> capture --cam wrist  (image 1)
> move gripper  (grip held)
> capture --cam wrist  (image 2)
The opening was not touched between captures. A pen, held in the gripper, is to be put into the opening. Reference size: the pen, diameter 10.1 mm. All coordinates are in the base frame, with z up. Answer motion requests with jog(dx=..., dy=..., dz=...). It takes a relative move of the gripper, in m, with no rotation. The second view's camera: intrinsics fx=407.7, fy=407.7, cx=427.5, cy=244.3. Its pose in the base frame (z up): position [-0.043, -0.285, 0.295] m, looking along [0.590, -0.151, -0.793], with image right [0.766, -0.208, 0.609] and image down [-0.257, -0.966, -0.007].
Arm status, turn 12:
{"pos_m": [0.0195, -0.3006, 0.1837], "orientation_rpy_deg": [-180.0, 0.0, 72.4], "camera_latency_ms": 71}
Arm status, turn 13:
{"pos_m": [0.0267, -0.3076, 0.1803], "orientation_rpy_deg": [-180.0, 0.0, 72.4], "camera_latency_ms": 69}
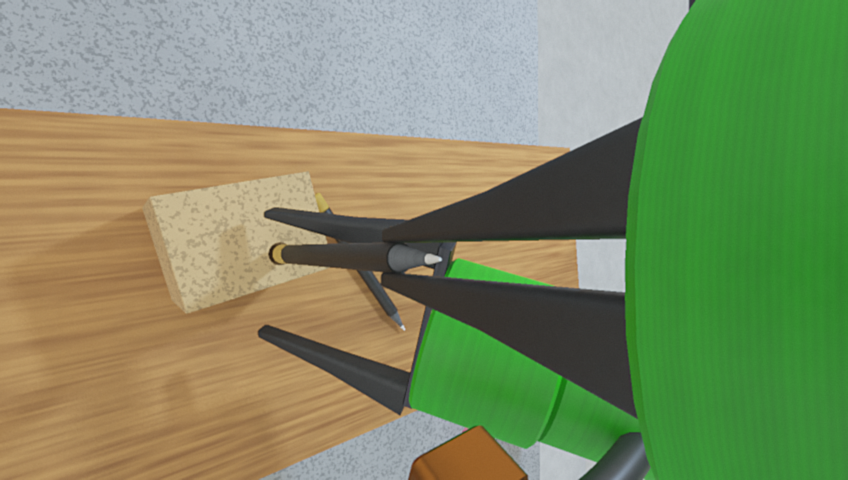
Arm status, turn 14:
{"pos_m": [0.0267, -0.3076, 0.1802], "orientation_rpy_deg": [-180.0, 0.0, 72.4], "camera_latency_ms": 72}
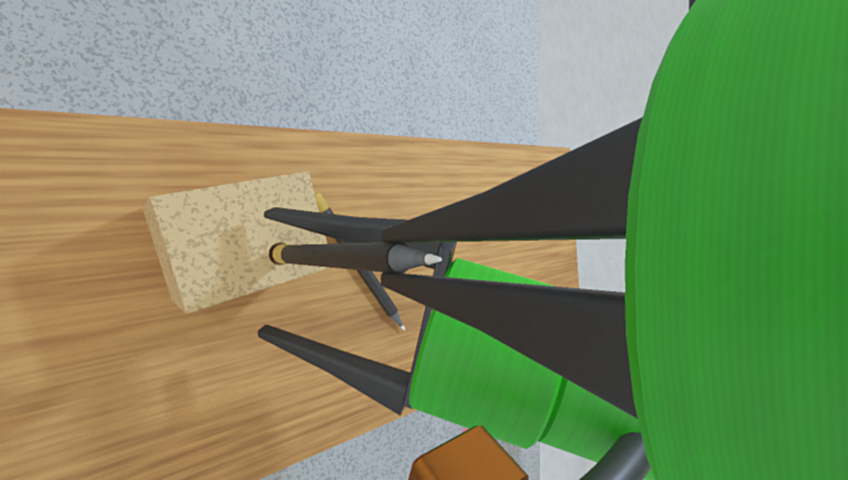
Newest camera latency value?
72 ms
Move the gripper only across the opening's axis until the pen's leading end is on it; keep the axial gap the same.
jog(dx=0.0011, dy=-0.0003, dz=0.0000)
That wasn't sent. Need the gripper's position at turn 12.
[0.0195, -0.3006, 0.1837]
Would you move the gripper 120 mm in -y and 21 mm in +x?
jog(dx=0.0210, dy=-0.1200, dz=0.0000)
